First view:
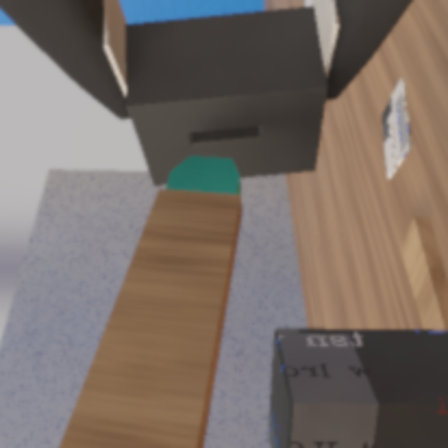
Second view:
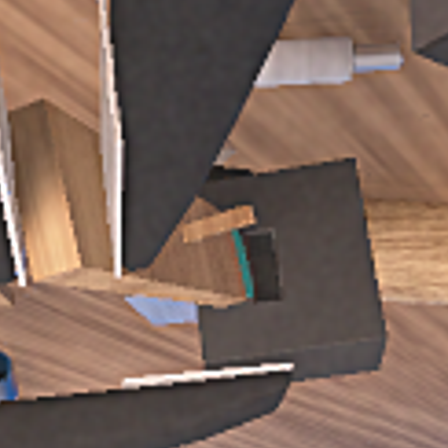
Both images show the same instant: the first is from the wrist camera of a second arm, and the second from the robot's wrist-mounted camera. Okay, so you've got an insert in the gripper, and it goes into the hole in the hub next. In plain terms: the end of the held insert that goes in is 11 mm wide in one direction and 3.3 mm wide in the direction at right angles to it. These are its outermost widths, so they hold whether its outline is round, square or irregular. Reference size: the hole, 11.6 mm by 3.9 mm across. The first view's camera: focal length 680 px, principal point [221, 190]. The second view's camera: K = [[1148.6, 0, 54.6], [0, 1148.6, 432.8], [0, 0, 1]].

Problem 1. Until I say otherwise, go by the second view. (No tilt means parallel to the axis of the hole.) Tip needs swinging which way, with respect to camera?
Toward the camera.

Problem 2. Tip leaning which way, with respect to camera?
Away from the camera.
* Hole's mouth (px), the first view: [225, 136]
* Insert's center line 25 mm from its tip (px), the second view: [189, 247]
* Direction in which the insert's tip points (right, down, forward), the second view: [0.43, -0.02, 0.90]
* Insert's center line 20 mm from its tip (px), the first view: [184, 260]

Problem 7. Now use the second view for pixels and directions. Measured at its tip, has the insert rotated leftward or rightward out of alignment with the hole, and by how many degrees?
Rightward, 15°

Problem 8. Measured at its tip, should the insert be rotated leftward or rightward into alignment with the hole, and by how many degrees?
Leftward, 15°
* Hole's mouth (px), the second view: [264, 265]

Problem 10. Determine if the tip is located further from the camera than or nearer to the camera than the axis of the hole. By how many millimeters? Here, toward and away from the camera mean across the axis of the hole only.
2.9 mm nearer

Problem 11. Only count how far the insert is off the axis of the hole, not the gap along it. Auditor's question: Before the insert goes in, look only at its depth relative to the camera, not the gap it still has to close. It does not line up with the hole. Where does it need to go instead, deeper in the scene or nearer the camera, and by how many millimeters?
Deeper in the scene, 2.9 mm
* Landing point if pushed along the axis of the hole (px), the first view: [208, 126]
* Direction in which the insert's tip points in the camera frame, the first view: [0.18, -0.73, 0.65]
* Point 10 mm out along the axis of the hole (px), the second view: [263, 239]
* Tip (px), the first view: [211, 161]
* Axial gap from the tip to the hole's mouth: 6.6 mm
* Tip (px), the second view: [241, 268]
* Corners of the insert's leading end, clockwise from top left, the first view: [190, 155], [231, 158], [232, 167], [191, 164]
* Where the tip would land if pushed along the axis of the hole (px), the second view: [243, 284]
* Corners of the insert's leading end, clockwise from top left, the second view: [230, 248], [243, 245], [252, 287], [240, 291]
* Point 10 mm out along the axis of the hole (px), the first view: [230, 188]
